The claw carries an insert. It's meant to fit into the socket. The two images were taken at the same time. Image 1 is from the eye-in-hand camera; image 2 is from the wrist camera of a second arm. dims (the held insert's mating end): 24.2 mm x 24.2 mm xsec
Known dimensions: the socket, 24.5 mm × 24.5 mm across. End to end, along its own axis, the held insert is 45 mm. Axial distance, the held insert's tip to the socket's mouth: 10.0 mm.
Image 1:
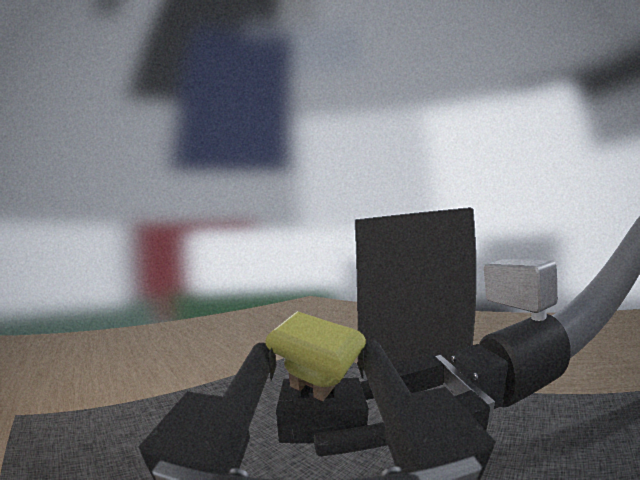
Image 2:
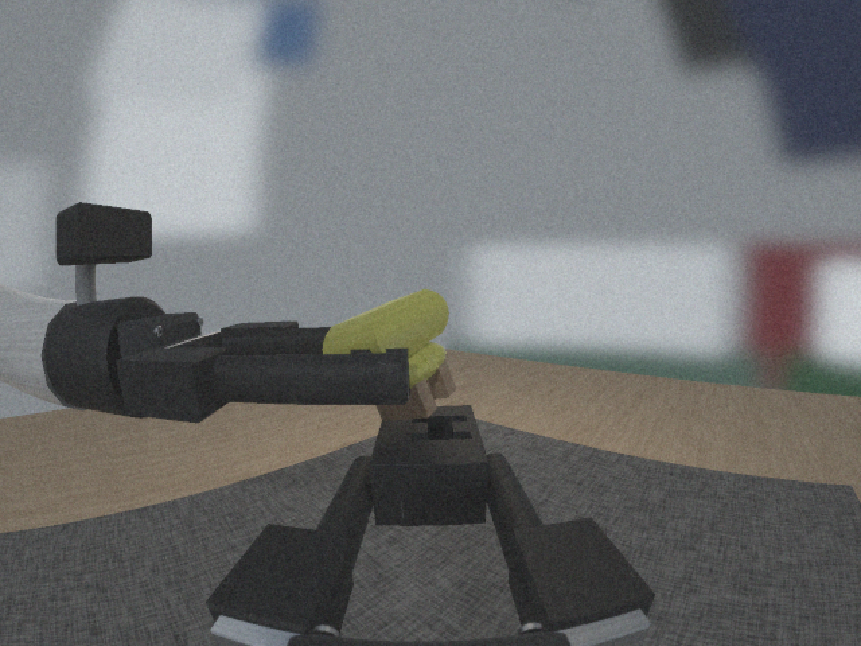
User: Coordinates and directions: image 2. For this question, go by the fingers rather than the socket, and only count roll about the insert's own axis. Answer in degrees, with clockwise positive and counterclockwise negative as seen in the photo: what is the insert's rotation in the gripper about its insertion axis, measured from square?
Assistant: +31.8°
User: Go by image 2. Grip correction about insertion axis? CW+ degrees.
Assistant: -31.8°
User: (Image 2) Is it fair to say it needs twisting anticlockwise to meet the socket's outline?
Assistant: Yes
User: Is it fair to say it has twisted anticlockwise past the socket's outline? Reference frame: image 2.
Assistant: No
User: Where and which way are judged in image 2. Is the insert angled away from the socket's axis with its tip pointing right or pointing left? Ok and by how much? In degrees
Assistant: 19.1° right
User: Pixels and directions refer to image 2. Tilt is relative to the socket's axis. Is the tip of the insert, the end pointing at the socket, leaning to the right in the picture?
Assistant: Yes
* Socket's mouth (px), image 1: [317, 389]
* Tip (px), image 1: [316, 382]
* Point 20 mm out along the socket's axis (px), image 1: [316, 364]
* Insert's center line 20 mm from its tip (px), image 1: [315, 361]
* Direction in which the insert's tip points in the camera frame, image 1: [0.02, 0.95, 0.30]
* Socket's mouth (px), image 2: [440, 427]
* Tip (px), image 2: [420, 406]
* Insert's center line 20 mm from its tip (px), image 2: [402, 363]
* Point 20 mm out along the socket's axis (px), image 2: [439, 383]
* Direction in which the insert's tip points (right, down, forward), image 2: [0.35, 0.93, 0.12]
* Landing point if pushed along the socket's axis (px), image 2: [421, 427]
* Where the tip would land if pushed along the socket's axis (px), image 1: [316, 395]
